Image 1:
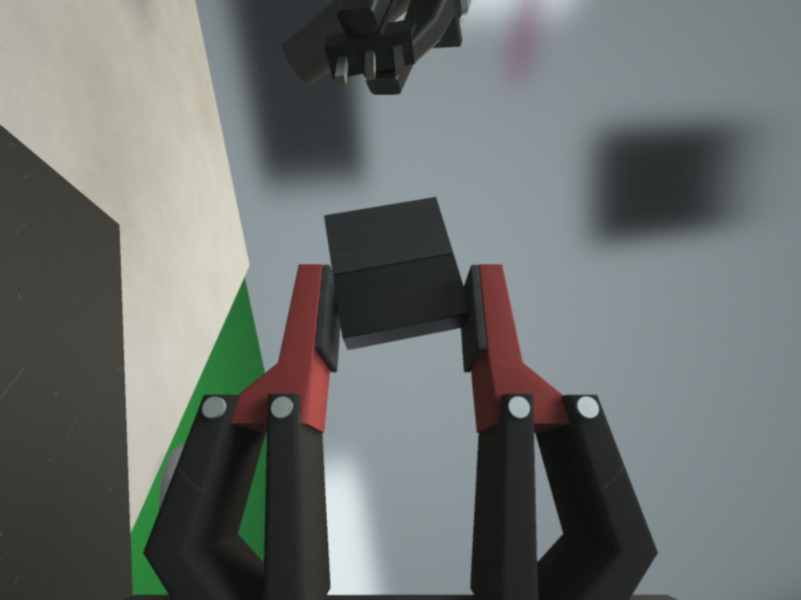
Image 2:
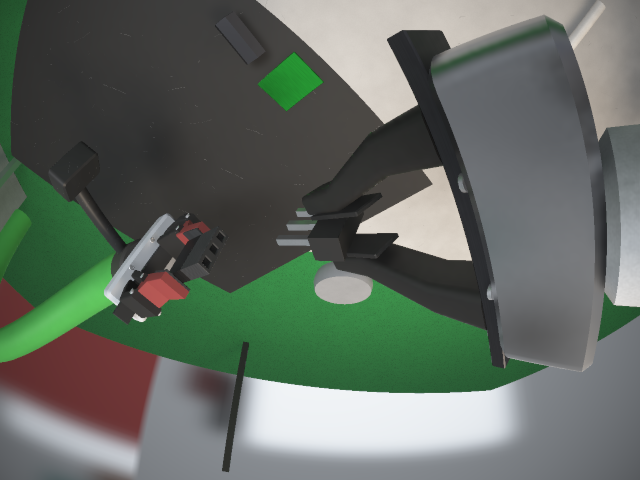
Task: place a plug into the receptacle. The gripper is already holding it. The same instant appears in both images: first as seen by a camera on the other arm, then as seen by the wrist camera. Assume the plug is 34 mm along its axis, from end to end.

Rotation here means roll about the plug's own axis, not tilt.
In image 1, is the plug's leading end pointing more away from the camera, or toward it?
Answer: Toward
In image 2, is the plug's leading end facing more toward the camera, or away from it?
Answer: Away
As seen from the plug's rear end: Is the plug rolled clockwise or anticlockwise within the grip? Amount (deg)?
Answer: Anticlockwise, 10°
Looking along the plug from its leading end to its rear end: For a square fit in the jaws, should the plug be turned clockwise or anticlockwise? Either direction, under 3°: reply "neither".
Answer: Anticlockwise
